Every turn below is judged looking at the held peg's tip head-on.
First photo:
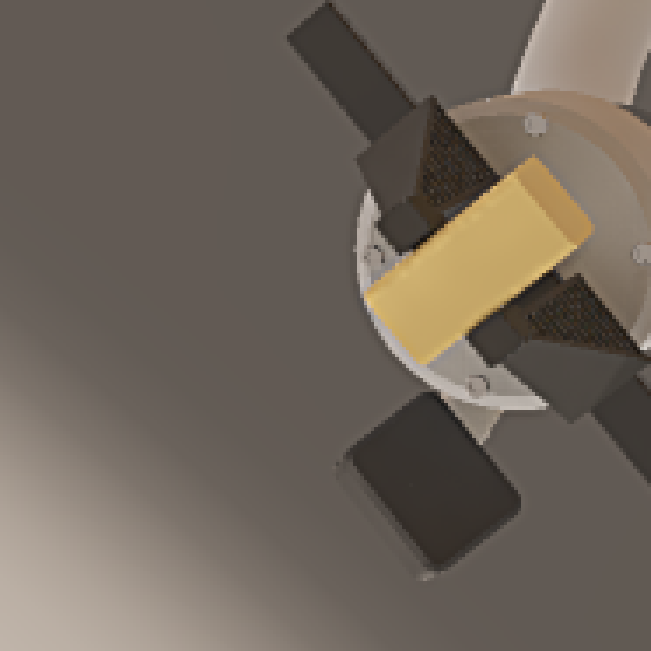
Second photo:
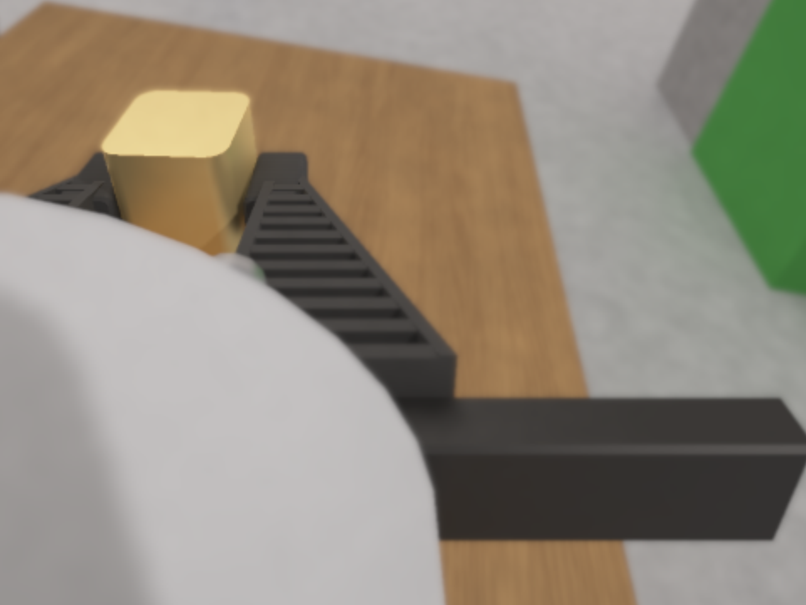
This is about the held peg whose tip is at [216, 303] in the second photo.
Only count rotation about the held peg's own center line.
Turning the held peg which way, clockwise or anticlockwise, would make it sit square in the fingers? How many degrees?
Clockwise, 5 deg
